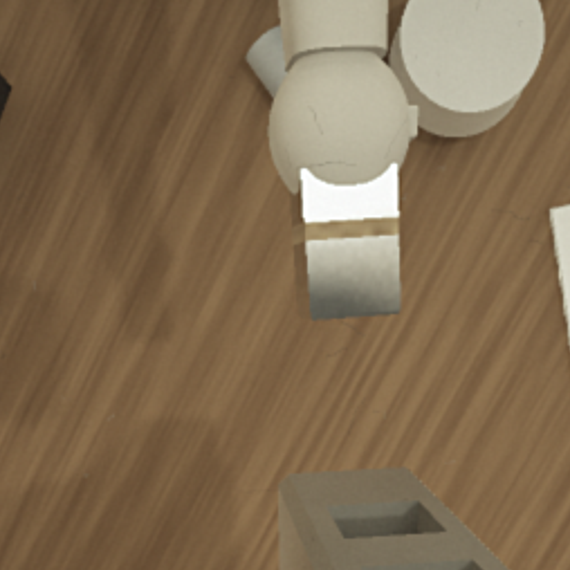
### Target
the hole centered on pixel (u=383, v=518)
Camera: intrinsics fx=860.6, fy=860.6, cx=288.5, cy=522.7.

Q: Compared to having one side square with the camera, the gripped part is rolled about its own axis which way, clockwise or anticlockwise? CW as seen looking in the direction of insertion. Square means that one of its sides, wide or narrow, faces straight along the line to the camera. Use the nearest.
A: Anticlockwise
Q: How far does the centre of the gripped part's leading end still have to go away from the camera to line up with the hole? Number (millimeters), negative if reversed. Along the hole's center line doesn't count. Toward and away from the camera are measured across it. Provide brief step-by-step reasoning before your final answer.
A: Tip at x=347, y=316, hole at x=383, y=518
Gap along the axis ≈ 24.8 mm
Pushed straight in, it lands at x=346, y=498
Its miss has a component of 20.0 px further from the camera
Scale that way ≈ 2.32 px/mm
Offset = 20.0 / 2.32 = 8.6 mm
Final answer: -8.6
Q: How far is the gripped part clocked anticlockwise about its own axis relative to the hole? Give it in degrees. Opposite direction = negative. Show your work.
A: Across its tip, its midline runs from x=306, y=319 to x=387, y=313
Matched to the hole, that would run from x=306, y=319 to x=387, y=313
So it's rolled about 0°
Final answer: 0
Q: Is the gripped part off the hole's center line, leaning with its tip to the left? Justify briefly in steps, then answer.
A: Tip at x=347, y=316
30 mm back along its center line: x=334, y=61
If it were straight, that would be at x=347, y=57
The difference has a component of 13.3 px to the left
At about 8.37 px/mm, that's 13.3 / 8.37 = 1.6 mm
Its back end leans asin(1.6 / 30) = 3° that way, so its tip points to the right
Final answer: No
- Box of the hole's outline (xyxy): [325, 500, 447, 538]
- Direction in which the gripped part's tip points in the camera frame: [0.07, 0.96, 0.27]
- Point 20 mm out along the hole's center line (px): x=386, y=363
